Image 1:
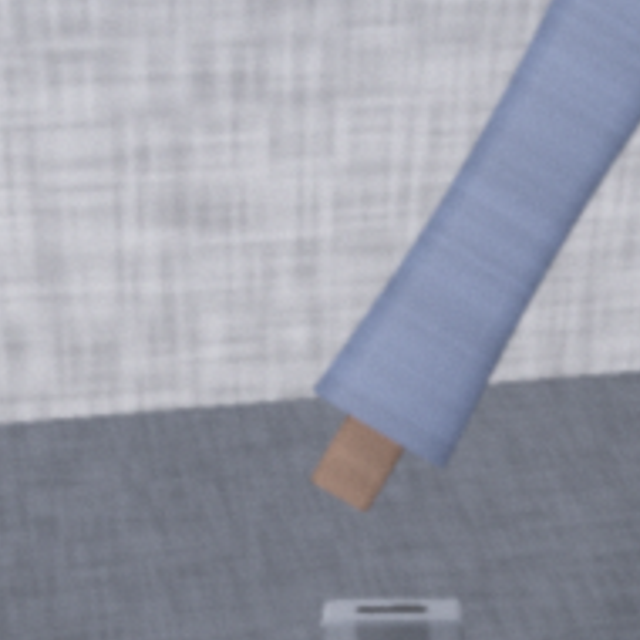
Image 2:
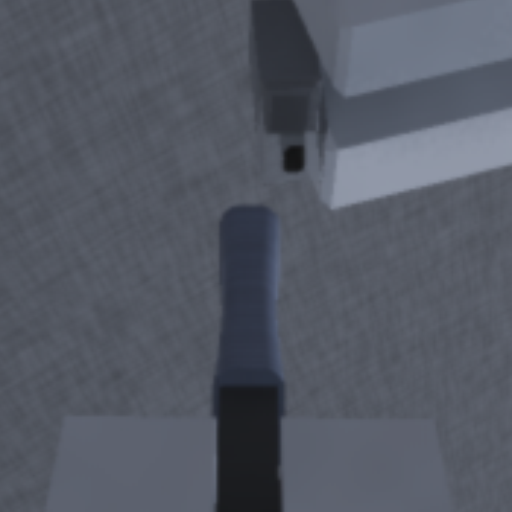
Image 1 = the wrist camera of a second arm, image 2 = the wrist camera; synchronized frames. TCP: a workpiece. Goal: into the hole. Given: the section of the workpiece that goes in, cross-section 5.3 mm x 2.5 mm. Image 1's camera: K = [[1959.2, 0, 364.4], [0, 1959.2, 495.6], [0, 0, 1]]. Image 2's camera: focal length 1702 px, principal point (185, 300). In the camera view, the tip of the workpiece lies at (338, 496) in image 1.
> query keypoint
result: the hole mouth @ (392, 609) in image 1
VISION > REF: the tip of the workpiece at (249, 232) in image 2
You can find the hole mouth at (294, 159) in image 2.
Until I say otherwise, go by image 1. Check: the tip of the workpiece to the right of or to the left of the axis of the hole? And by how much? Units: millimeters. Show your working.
Leading end at (338, 496), hole at (392, 609)
Gap along the axis ≈ 7.9 mm
Pushed straight in, it lands at (340, 593)
Its miss has a component of 51.5 px to the left
Scale that way ≈ 12.75 px/mm
Offset = 51.5 / 12.75 = 4.0 mm
Answer: left, 4.0 mm
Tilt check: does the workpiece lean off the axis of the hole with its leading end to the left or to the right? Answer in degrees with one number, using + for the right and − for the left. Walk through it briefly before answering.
Leading end at (338, 496)
30 mm back along its center line: (534, 168)
If it were straight, that would be at (330, 110)
The difference has a component of 204.2 px to the right
At about 12.89 px/mm, that's 204.2 / 12.89 = 15.8 mm
Its tail end leans asin(15.8 / 30) = 32° that way, so its leading end points to the left
Answer: -32
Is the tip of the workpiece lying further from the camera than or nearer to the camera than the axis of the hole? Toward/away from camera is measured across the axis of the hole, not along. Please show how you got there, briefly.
Image 1: leading end at (338, 496), hole at (392, 609)
Image 2: leading end at (249, 232), hole at (294, 159)
Let g be the gap along the axis, d the offset away from image 1's camera, and s the offset to the right in image 1
s ≈ -4.0 mm
In image 1 it looks 9.0 mm out along the axis: 0.97 g + 0.22 d = 9.0
In image 2 it looks -6.5 mm across the axis (right is positive): -0.99 d + 0.11 s = -6.5
Solving: g = 7.9 mm, d = 6.1 mm
Answer: further
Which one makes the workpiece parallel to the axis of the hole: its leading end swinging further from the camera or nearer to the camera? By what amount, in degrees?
further, 5°
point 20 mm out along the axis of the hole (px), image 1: (388, 349)
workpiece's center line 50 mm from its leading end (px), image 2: (248, 431)
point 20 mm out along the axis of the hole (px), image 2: (309, 292)
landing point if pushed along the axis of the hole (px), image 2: (244, 181)
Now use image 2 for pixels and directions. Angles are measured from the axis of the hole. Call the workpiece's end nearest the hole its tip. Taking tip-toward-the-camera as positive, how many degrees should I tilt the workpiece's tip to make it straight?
32 degrees
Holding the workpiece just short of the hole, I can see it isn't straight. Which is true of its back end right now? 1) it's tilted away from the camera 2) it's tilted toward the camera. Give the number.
2
